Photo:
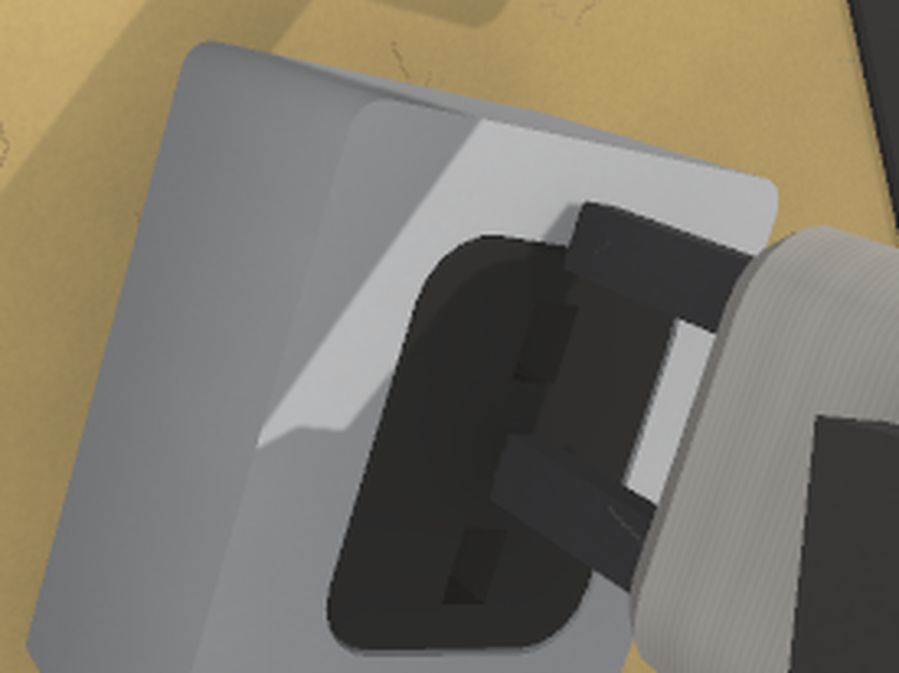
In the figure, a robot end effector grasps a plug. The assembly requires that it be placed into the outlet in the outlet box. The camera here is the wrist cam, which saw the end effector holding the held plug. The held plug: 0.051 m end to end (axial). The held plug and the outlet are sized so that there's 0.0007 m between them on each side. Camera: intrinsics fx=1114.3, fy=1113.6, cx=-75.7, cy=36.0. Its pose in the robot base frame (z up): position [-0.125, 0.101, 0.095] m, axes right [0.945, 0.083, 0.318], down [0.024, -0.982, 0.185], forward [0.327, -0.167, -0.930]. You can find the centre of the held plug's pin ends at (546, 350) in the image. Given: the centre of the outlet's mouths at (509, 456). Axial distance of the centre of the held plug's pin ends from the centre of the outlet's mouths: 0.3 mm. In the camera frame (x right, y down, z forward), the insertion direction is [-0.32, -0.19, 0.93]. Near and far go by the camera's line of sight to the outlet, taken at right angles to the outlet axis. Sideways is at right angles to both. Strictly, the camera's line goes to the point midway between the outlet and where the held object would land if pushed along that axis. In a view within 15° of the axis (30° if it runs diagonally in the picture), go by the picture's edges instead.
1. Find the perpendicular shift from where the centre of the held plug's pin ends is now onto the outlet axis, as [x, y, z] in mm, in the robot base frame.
[-1.6, -10.3, 0.0]
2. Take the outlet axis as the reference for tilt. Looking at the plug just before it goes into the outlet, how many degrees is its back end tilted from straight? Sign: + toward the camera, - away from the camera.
-5°
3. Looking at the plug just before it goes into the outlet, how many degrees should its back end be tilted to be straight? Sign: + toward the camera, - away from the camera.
+5°
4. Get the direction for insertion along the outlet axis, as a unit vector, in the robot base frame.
[0.00, 0.00, -1.00]
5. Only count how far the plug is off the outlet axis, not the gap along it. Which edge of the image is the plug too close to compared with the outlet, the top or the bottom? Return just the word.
top
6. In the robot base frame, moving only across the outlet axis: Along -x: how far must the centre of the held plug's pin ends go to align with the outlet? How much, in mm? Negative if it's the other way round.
2
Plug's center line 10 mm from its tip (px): (655, 406)
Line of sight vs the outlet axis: 54 deg
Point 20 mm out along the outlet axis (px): (726, 600)
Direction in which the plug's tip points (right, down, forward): [-0.39, -0.20, 0.90]
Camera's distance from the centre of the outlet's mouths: 12.1 cm
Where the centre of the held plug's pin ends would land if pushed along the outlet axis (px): (542, 349)
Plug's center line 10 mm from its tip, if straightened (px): (648, 405)
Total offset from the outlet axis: 10 mm
